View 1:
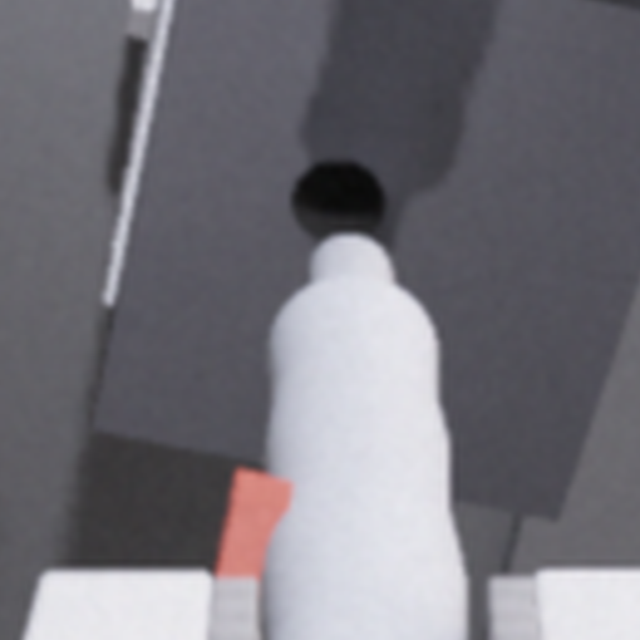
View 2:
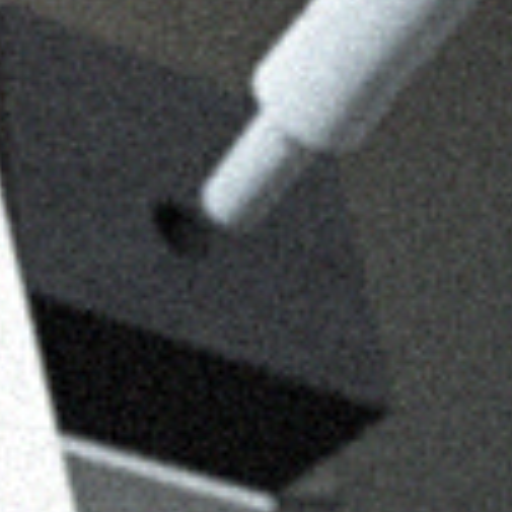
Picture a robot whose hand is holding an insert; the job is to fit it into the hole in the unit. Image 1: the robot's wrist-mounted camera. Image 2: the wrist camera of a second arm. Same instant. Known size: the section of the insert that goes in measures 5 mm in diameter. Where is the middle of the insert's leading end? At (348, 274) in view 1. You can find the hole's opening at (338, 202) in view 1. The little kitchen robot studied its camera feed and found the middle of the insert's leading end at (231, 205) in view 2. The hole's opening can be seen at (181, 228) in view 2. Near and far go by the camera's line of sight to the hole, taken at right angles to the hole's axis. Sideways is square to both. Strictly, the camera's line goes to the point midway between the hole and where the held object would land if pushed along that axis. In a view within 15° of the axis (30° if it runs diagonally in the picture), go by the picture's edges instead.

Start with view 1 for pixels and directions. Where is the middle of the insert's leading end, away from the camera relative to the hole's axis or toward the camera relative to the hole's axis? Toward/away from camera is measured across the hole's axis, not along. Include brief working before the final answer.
View 1: leading end at (348, 274), hole at (338, 202)
View 2: leading end at (231, 205), hole at (181, 228)
Let g be the gap along the axis, d the offset away from view 1's camera, and s the offset to the right in view 1
s ≈ 0.7 mm
In view 1 it looks 4.2 mm out along the axis: 0.46 g + 0.89 d = 4.2
In view 2 it looks 4.2 mm out along the axis: 0.8 g + 0.46 d + 0.37 s = 4.2
Solving: g = 3.1 mm, d = 3.1 mm
So: Away

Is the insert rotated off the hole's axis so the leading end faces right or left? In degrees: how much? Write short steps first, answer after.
Leading end at (348, 274)
30 mm back along its center line: (358, 485)
If it were straight, that would be at (345, 568)
The difference has a component of 11.3 px right
At about 20.16 px/mm, that's 11.3 / 20.16 = 0.6 mm
Its back end leans asin(0.6 / 30) = 1° that way, so its leading end points left
So: 1 deg left

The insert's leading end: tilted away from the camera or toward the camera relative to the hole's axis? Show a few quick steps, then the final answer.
If it were straight, the insert would be seen about 29° from end-on
It's seen about 20° from end-on
Its back end leans 29 - 20 = 9° toward the camera, so its leading end points away from the camera
So: Away
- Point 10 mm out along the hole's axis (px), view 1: (337, 285)
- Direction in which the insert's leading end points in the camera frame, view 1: [-0.06, -0.48, 0.88]
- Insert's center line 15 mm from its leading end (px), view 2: (325, 85)
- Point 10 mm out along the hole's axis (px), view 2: (256, 156)
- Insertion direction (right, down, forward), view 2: [-0.47, 0.58, 0.67]
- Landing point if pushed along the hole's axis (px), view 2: (209, 227)
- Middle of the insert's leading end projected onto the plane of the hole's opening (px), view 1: (348, 249)
